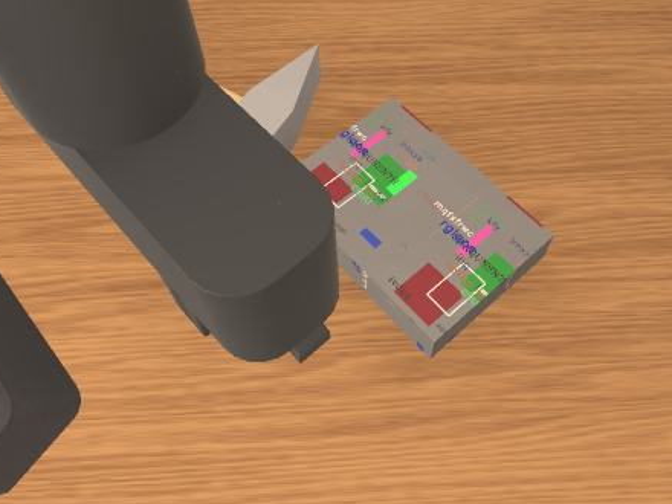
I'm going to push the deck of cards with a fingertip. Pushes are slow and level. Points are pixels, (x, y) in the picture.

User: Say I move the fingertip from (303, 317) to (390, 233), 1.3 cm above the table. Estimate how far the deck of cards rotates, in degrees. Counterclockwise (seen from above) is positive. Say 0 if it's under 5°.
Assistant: 0
